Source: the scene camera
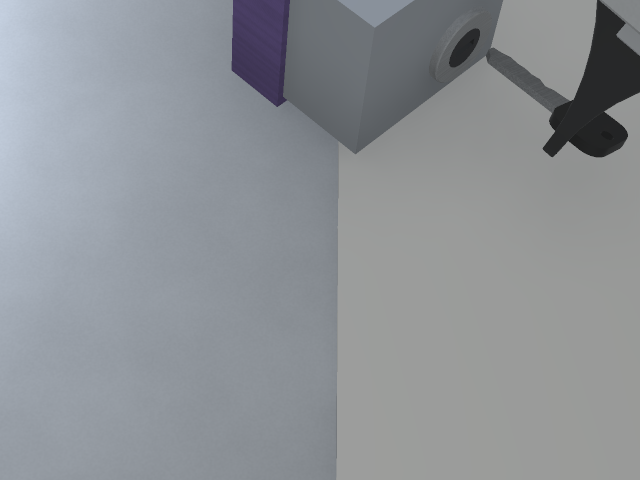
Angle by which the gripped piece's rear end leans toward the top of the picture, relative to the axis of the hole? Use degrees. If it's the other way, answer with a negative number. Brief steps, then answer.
Tip at (489, 51)
30 mm back along its center line: (564, 108)
If it were straight, that would be at (566, 106)
The difference has a component of 3.3 px toward the bottom of the picture
At about 3.46 px/mm, that's 3.3 / 3.46 = 1.0 mm
Its rear end leans asin(1.0 / 30) = 2° that way, so its tip points toward the top of the picture
=> -2
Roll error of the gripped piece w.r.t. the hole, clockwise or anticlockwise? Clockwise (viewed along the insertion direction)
Clockwise
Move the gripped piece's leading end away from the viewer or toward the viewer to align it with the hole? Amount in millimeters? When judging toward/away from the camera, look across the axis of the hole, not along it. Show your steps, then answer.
Tip at (489, 51), hole at (464, 48)
Gap along the axis ≈ 7.2 mm
Pushed straight in, it lands at (471, 38)
Its miss has a component of 0.2 px away from the viewer
Scale that way ≈ 1.2 px/mm
Offset = 0.2 / 1.2 = 0.2 mm
=> Toward, 0.2 mm
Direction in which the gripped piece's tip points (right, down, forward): [-0.68, -0.62, 0.39]
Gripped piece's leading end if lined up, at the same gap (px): (482, 60)
